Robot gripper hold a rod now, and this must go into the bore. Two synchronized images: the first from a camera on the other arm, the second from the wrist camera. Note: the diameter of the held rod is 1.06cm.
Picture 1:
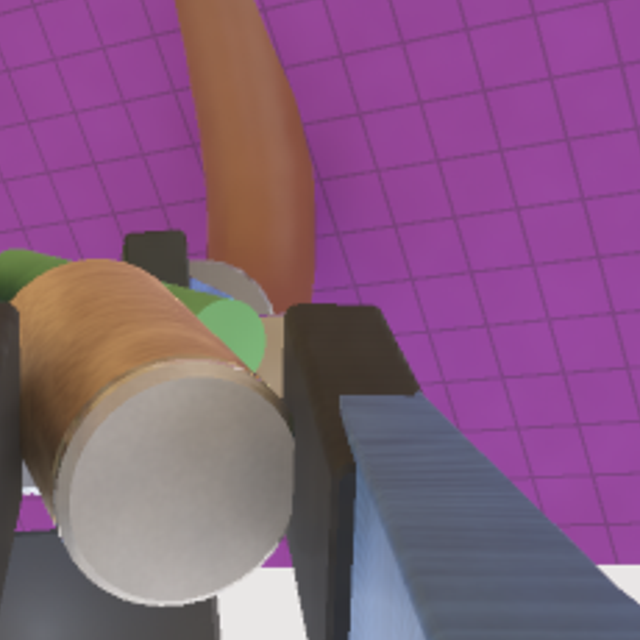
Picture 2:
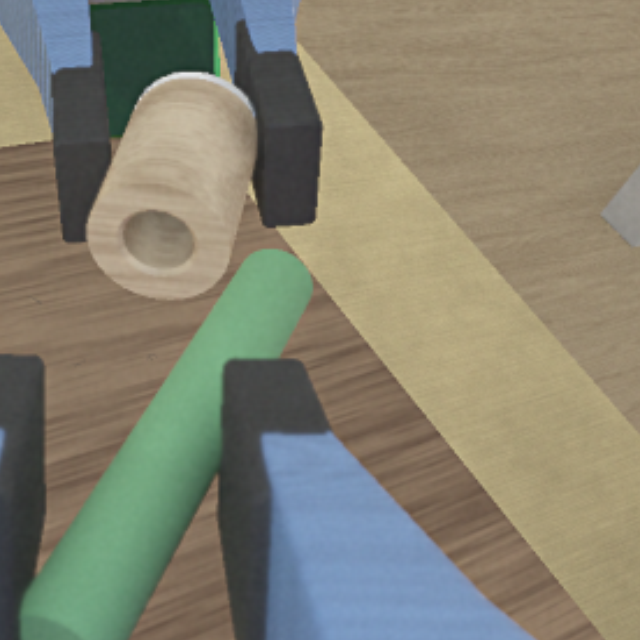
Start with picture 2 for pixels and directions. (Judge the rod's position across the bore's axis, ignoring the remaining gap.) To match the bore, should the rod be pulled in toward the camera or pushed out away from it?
Pushed out

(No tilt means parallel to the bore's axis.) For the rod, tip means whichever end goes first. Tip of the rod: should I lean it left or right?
Left.

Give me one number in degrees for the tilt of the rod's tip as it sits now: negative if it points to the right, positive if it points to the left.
-11°

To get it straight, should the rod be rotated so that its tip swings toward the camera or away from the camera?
Toward the camera

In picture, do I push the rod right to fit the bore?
No
